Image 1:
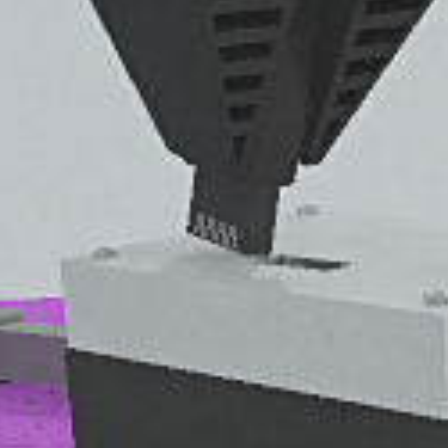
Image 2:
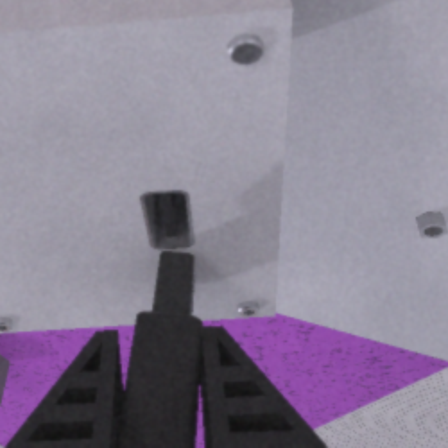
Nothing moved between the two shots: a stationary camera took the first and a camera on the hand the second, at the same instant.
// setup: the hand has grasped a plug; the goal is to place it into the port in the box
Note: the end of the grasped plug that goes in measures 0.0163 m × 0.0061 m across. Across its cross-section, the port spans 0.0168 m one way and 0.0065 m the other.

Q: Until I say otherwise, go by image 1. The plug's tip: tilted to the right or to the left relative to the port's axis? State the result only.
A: left
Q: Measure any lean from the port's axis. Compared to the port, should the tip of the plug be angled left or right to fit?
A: Right.
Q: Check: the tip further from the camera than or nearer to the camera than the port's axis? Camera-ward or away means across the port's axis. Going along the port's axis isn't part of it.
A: further
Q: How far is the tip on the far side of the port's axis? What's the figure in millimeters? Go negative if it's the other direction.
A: 12.3
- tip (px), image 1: (228, 243)
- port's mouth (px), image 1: (303, 263)
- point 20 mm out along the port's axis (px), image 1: (296, 137)
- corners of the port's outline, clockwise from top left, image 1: (252, 261), (280, 255), (355, 264), (327, 271)
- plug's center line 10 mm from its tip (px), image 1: (236, 184)
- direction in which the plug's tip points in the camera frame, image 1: [-0.16, 0.94, 0.31]
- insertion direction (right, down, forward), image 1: [0.04, 0.95, 0.30]
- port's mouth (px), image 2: (168, 221)
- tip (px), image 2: (177, 279)
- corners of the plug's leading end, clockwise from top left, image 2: (160, 249), (195, 252), (193, 307), (161, 304)
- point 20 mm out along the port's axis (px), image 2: (172, 350)
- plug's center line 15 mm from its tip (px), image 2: (167, 362)
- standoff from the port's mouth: 1.6 mm
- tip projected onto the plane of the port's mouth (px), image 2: (177, 270)
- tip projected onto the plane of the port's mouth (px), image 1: (229, 253)
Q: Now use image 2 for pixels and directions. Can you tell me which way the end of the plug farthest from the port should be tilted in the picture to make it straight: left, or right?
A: Right
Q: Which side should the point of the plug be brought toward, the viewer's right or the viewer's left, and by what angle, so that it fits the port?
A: The viewer's left, 8°
